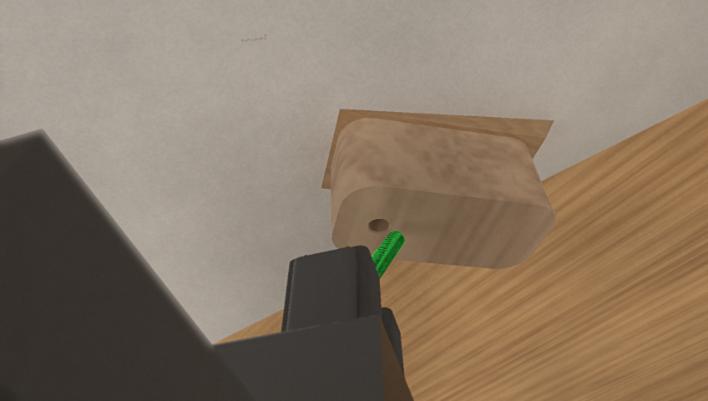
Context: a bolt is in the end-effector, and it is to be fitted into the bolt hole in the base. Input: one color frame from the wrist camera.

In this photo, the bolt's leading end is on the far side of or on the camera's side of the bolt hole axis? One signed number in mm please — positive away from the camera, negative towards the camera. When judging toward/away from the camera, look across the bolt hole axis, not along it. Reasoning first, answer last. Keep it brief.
Tip at (396, 238), bolt hole at (379, 226)
Gap along the axis ≈ 4.1 mm
Pushed straight in, it lands at (394, 223)
Its miss has a component of 0.9 px towards the camera
Scale that way ≈ 2.9 px/mm
Offset = 0.9 / 2.9 = 0.3 mm
Answer: -0.3
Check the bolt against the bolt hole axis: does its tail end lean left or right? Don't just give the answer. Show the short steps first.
Tip at (396, 238)
10 mm back along its center line: (379, 261)
If it were straight, that would be at (401, 278)
The difference has a component of 20.0 px left
At about 5.06 px/mm, that's 20.0 / 5.06 = 4.0 mm
Its tail end leans asin(4.0 / 10) = 24° that way, so its tip points right
Answer: Left
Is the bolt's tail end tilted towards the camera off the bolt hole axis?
Yes
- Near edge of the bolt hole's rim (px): (378, 219)
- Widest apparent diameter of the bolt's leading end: 19 px
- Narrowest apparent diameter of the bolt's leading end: 15 px
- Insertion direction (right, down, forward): [-0.03, -0.74, 0.67]
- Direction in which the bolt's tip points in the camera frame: [0.41, -0.40, 0.82]
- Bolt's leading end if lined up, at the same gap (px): (380, 241)
